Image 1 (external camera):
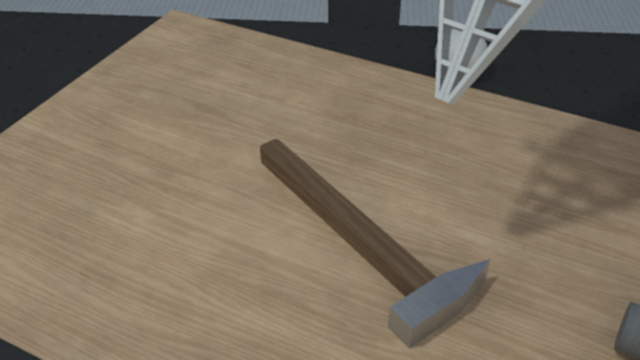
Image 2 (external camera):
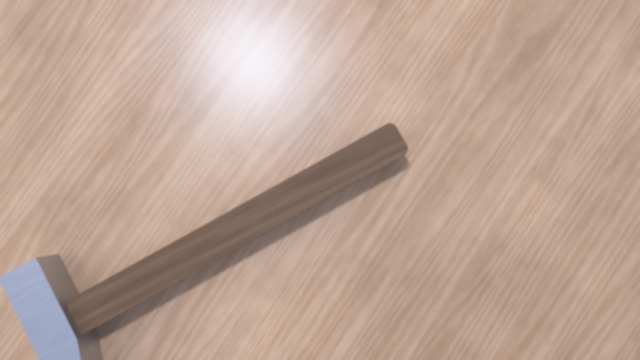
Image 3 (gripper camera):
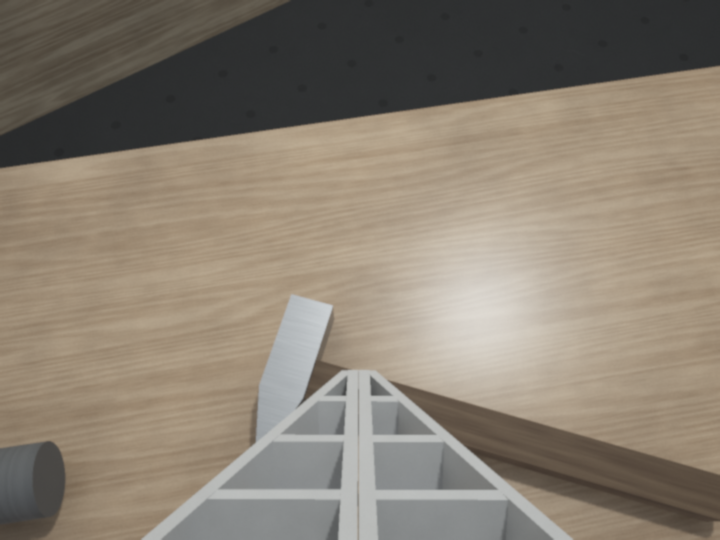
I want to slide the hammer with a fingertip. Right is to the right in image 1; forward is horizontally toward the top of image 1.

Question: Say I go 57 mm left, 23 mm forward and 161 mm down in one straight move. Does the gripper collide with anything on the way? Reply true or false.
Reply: true
